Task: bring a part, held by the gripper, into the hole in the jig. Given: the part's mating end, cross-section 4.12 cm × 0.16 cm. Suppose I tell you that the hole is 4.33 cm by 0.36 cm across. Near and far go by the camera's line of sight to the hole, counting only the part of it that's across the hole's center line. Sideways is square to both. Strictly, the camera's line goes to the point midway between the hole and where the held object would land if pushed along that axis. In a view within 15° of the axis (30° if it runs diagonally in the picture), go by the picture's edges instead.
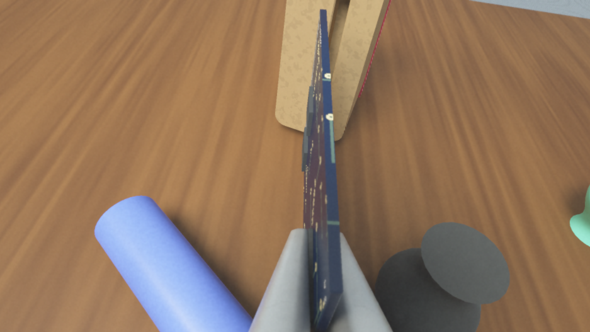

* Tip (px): x=313, y=80
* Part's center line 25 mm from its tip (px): x=314, y=142
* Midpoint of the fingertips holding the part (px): x=316, y=234
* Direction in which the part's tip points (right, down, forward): [0.03, -0.76, 0.65]
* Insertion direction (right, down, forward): [0.33, -0.69, 0.64]
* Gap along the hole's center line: 6.0 mm
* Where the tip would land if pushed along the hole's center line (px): x=320, y=69
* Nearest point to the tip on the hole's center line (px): x=322, y=77
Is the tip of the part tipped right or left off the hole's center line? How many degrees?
Left, 17.3°
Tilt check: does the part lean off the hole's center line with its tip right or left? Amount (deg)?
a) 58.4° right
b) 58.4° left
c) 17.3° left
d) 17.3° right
c
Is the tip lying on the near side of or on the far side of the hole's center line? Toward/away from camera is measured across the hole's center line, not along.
Far side
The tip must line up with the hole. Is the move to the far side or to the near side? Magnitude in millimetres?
Near side, 2.5 mm
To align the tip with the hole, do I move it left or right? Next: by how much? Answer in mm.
Right, 1.7 mm
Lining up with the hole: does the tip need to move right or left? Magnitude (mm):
Right, 1.7 mm
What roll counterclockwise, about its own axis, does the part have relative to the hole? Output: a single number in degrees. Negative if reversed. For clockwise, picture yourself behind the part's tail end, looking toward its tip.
2.9
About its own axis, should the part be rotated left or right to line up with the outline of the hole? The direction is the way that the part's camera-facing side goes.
Right
